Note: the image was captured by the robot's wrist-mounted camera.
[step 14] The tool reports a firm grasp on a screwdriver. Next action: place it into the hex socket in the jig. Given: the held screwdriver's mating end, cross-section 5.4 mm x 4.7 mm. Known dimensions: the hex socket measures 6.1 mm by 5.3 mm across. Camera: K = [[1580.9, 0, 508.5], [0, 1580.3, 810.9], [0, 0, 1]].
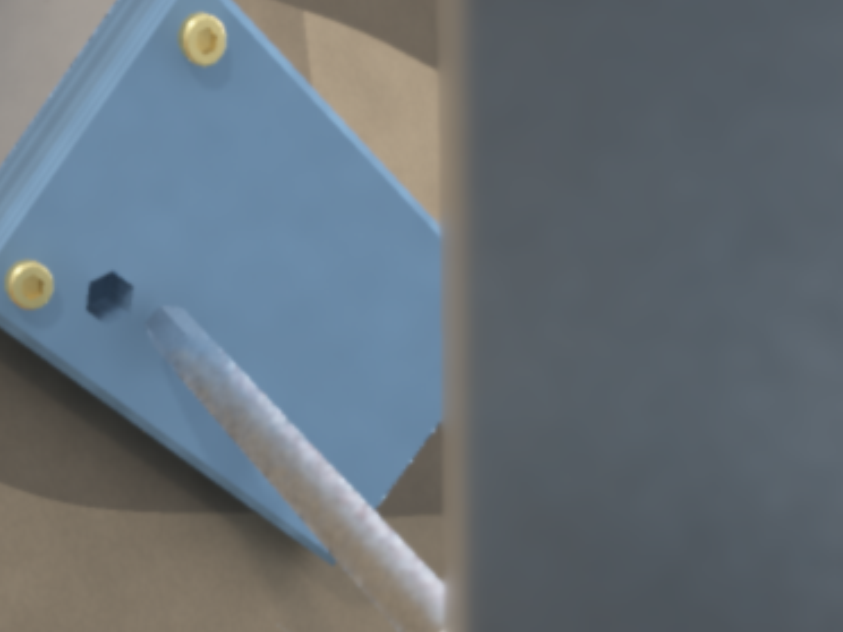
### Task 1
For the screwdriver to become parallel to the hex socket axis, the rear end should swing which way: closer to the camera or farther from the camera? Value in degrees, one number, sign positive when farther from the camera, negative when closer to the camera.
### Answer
8
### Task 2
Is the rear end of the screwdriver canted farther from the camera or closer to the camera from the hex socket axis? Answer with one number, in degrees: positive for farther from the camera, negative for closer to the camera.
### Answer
-8
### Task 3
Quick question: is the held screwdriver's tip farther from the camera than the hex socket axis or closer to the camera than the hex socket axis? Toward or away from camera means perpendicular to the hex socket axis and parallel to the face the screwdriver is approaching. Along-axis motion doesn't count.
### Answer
farther
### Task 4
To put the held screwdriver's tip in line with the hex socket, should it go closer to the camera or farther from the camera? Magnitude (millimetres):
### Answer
5.9 mm closer
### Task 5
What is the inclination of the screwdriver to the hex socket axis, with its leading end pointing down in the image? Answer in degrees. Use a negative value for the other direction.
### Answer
-6
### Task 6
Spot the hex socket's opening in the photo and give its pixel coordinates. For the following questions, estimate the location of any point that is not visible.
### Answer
(109,298)
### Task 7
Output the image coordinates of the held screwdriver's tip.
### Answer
(167,326)
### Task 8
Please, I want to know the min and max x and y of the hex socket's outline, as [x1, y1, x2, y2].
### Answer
[86, 272, 133, 324]
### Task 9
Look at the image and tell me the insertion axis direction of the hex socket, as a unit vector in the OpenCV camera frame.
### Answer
[-0.60, -0.52, 0.62]
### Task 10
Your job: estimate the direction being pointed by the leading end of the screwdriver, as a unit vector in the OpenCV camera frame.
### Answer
[-0.45, -0.55, 0.70]
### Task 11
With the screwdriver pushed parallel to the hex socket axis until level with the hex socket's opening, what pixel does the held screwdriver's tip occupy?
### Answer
(154,317)
